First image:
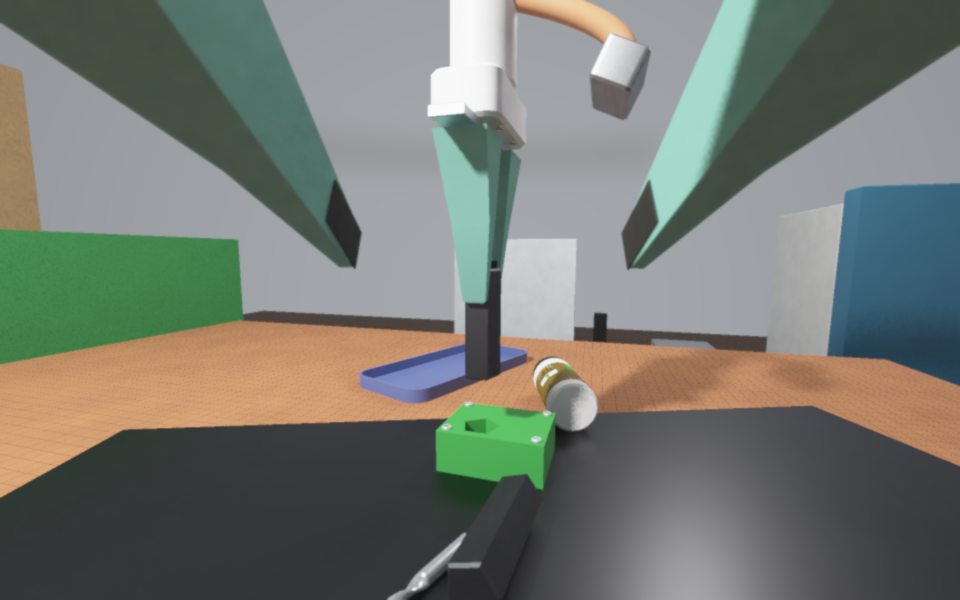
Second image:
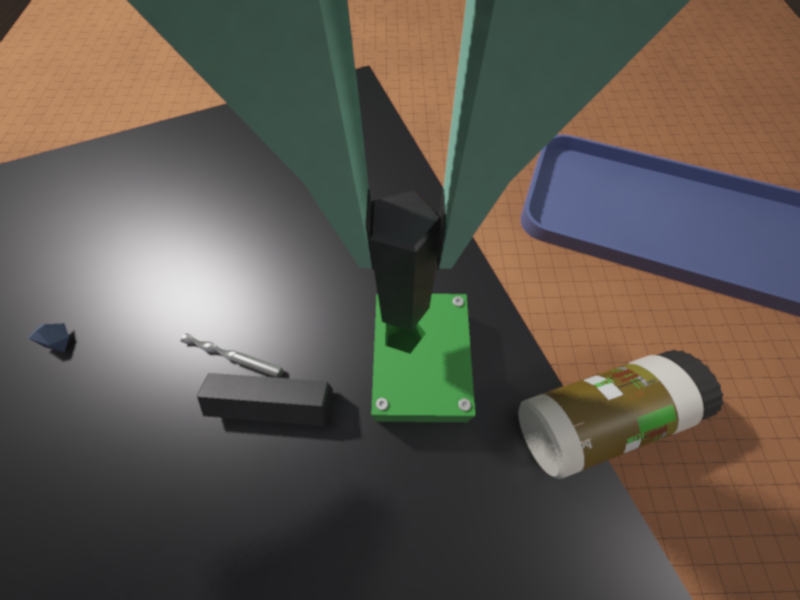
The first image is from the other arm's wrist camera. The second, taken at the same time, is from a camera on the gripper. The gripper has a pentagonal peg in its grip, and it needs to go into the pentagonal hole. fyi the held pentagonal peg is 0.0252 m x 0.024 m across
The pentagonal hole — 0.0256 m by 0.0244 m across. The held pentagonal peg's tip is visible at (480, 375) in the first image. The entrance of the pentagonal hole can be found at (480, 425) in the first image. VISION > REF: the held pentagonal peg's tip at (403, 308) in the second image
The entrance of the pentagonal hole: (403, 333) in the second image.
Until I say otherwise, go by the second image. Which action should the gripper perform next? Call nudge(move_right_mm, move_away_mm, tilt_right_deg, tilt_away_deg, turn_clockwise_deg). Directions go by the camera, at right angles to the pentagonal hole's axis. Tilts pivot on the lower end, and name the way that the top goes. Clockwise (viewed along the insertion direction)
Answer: nudge(-0.1, 0.0, 0, 0, 0)
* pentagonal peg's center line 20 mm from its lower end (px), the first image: (481, 347)
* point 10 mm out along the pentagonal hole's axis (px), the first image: (480, 412)
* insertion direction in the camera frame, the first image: [-0.01, 0.99, 0.12]
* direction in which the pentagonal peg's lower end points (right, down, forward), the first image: [-0.01, 0.99, 0.12]
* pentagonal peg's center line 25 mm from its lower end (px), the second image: (403, 286)
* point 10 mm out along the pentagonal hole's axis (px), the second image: (403, 327)
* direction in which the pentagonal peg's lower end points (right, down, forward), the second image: [0.01, 0.43, 0.90]
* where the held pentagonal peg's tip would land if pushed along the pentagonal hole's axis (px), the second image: (403, 333)
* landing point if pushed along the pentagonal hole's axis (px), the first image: (480, 425)
